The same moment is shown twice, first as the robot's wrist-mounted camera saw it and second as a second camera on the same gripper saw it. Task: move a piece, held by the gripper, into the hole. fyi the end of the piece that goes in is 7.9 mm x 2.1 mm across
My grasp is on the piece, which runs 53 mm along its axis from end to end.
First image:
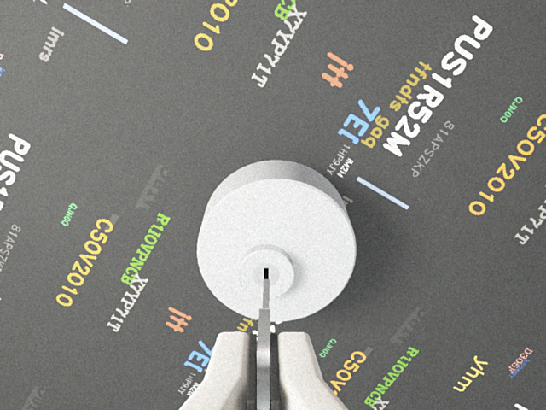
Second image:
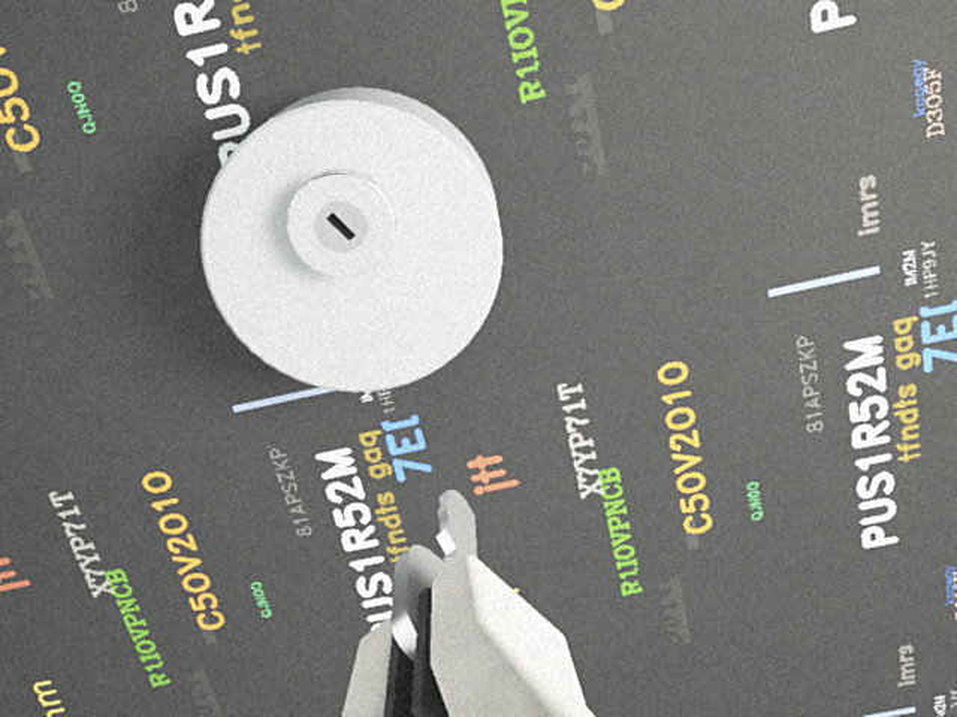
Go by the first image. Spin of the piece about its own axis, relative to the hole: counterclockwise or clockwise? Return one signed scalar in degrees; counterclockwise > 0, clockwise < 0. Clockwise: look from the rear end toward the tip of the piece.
0
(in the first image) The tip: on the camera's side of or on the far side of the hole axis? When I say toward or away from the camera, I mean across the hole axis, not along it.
Camera's side
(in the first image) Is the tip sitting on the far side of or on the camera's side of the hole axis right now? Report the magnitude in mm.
43.5 mm to the camera's side
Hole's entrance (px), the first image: (266, 275)
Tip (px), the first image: (266, 285)
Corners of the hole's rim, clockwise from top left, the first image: (263, 267), (268, 267), (268, 282), (263, 282)
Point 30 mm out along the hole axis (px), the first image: (265, 307)
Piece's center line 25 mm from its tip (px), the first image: (265, 329)
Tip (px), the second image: (455, 497)
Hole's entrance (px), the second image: (341, 226)
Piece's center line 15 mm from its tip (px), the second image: (456, 539)
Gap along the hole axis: 84.9 mm
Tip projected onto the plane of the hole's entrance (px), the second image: (456, 340)
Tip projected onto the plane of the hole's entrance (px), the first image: (266, 194)
